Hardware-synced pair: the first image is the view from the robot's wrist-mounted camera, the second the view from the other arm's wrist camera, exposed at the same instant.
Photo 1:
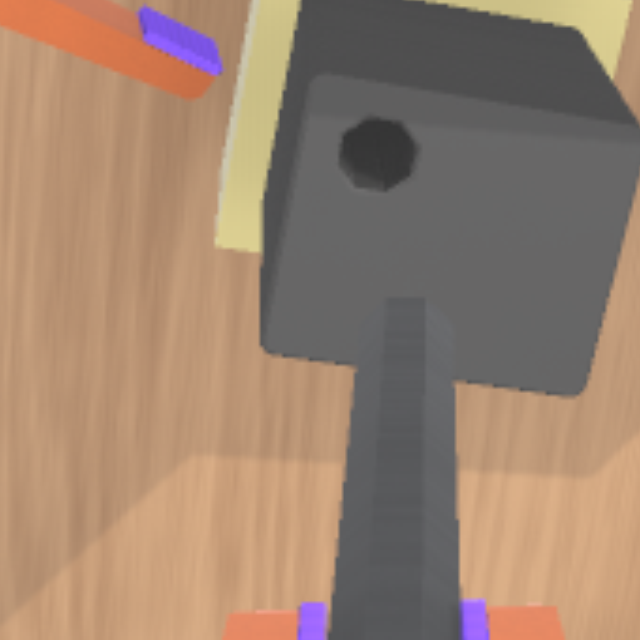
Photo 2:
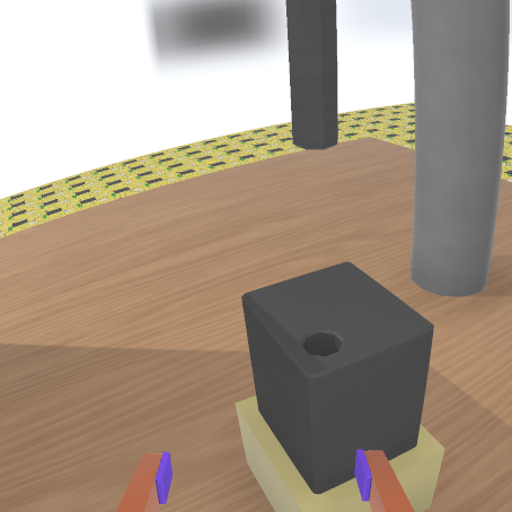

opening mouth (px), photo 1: (377, 156)
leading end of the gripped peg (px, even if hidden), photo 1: (406, 338)
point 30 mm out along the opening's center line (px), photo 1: (390, 228)
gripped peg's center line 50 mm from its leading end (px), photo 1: (398, 557)
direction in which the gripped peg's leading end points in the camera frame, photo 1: [-0.01, -0.27, 0.96]
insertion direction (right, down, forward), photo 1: [-0.10, -0.29, 0.95]
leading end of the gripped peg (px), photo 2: (315, 143)
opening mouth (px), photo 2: (322, 342)
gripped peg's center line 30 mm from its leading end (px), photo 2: (312, 28)
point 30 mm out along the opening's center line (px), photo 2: (318, 259)
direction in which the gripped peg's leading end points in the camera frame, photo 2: [0.05, 0.79, 0.62]
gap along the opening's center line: 63.7 mm
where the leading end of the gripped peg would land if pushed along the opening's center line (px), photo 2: (325, 341)
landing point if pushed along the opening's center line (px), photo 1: (376, 161)
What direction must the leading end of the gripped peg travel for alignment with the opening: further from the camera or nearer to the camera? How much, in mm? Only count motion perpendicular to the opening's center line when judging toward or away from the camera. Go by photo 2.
nearer, 0.4 mm
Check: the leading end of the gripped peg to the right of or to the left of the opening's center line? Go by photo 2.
right
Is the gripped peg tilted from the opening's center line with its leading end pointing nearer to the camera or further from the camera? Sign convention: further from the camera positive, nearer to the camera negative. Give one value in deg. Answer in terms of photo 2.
5
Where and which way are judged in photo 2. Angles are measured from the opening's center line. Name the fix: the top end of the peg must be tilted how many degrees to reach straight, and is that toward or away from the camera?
5 degrees away from the camera
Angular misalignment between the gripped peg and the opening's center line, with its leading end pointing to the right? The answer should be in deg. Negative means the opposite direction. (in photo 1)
5
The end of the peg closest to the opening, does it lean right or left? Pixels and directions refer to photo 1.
It leans right.
